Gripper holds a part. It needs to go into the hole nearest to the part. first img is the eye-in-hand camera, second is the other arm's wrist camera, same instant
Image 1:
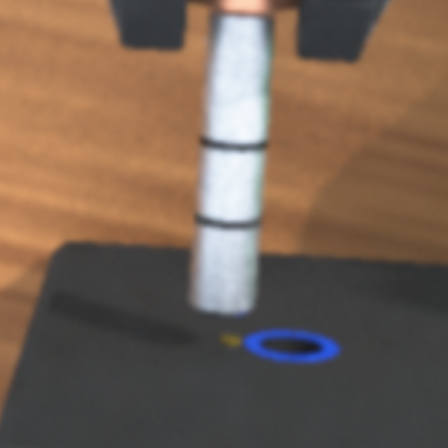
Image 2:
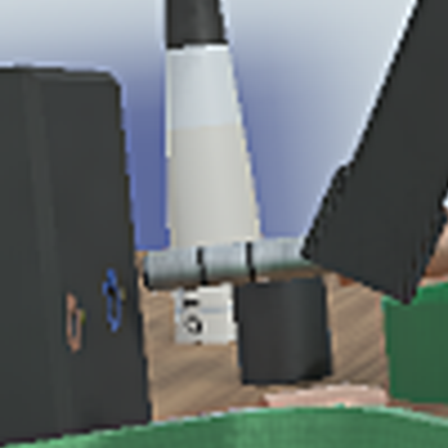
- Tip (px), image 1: (221, 311)
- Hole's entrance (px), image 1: (291, 346)
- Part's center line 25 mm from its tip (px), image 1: (239, 56)
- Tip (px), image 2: (144, 272)
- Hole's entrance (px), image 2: (112, 299)
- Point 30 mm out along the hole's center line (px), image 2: (309, 282)
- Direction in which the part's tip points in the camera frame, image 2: [-0.98, 0.11, 0.13]
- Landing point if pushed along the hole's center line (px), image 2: (119, 275)
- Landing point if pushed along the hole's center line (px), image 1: (218, 350)
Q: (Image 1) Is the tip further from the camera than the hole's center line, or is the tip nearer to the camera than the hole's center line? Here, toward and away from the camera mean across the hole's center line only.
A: Nearer
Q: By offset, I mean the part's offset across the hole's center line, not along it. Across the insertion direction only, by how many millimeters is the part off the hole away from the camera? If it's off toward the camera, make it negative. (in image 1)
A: -3.4 mm
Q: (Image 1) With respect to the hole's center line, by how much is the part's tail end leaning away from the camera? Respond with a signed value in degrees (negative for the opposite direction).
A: -1
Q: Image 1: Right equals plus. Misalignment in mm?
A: -7.1 mm
